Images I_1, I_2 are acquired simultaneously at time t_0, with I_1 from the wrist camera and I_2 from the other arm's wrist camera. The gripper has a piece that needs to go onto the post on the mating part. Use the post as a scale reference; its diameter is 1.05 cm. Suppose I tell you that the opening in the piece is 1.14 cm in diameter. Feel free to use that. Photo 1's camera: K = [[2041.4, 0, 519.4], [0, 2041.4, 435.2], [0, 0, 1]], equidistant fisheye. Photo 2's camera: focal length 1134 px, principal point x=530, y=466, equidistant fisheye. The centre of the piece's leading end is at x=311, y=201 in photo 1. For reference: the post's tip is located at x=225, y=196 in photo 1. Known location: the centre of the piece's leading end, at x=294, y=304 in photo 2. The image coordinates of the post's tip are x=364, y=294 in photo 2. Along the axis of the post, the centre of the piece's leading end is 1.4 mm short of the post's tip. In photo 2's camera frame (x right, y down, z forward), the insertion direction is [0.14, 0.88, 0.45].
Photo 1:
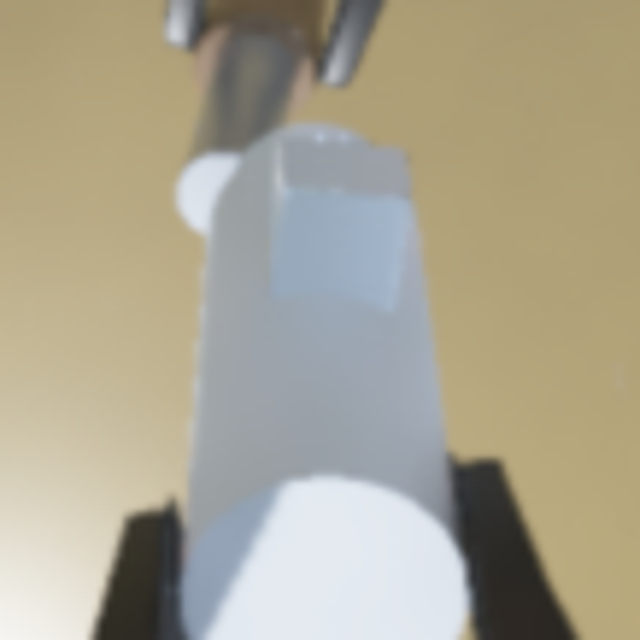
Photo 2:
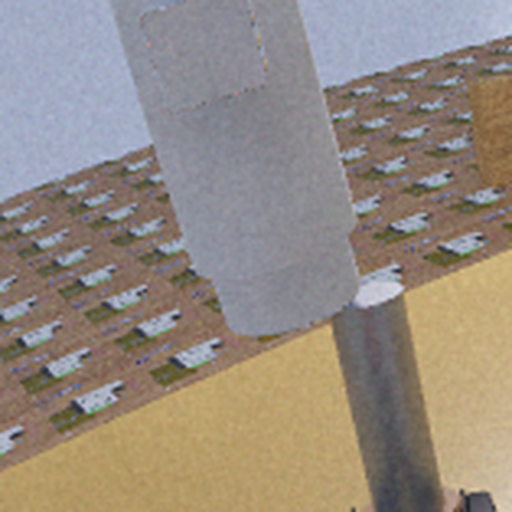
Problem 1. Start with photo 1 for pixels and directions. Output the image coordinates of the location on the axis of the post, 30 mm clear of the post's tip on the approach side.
x=193, y=342

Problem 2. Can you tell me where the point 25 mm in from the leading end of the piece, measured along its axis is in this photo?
x=314, y=306

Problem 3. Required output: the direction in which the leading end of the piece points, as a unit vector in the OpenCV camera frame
[-0.10, -0.51, 0.85]

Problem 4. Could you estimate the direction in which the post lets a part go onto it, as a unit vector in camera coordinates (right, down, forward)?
[-0.02, -0.57, 0.82]

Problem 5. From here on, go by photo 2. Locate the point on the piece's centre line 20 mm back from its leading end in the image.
x=251, y=162

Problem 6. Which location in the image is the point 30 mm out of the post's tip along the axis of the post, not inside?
x=320, y=75

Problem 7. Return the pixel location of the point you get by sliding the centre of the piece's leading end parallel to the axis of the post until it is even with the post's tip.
x=296, y=314

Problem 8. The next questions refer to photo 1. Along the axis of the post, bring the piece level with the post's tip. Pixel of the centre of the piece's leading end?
x=312, y=194

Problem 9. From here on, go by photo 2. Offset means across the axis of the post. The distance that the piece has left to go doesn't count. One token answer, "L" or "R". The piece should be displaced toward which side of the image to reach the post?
R

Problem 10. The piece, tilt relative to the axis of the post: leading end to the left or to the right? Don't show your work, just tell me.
right

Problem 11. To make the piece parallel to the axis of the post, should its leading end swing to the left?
yes

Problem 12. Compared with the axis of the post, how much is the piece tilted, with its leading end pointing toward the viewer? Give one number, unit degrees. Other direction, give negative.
-4.4

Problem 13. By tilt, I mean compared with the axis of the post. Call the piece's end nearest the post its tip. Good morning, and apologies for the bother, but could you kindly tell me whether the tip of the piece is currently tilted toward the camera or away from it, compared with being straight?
Away

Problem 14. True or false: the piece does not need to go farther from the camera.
False

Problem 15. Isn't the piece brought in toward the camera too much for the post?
Yes

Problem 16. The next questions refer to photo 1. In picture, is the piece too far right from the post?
Yes

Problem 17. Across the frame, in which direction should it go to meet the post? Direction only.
left
